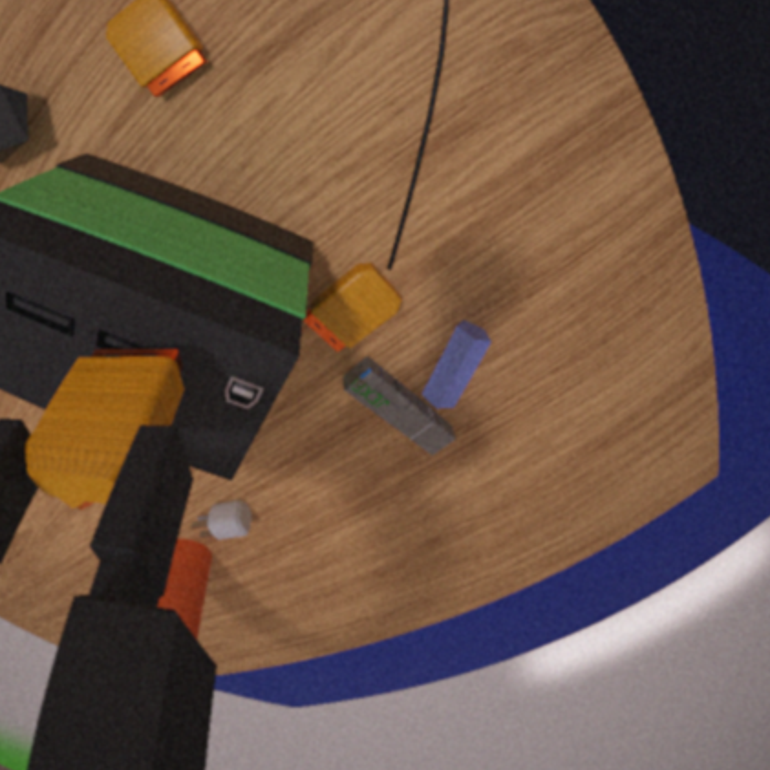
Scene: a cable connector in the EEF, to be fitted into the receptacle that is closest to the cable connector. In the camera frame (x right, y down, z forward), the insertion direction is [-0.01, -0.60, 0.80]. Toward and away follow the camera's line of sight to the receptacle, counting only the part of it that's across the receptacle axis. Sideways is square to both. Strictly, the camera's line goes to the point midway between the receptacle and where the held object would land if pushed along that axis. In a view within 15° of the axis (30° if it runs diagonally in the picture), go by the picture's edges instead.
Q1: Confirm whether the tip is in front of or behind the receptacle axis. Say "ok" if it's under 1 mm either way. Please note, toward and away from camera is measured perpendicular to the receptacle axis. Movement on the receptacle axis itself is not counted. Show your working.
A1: Tip at [137, 358], receptacle at [136, 353]
Gap along the axis ≈ 7.6 mm
Pushed straight in, it lands at [146, 343]
Its miss has a component of 13.4 px toward the viewer
Scale that way ≈ 2.59 px/mm
Offset = 13.4 / 2.59 = 5.2 mm
Answer: In front
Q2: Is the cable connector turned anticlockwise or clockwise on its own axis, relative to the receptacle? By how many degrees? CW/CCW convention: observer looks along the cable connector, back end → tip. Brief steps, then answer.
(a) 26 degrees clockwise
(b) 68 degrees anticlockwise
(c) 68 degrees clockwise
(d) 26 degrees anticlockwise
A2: Across its tip, its midline runs from [97, 358] to [181, 358]
Matched to the receptacle, that would run from [95, 341] to [181, 375]
So it's rolled about 26° anticlockwise
Answer: d
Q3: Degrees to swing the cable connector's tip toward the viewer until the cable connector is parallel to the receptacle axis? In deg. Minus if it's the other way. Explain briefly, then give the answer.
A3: If it were straight, the cable connector would be seen about 41° from end-on
It's seen about 46° from end-on
Its back end leans 46 - 41 = 5° away from the viewer, so its tip points toward the viewer
Answer: -5
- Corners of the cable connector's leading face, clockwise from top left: [93, 349], [178, 348], [184, 368], [101, 367]
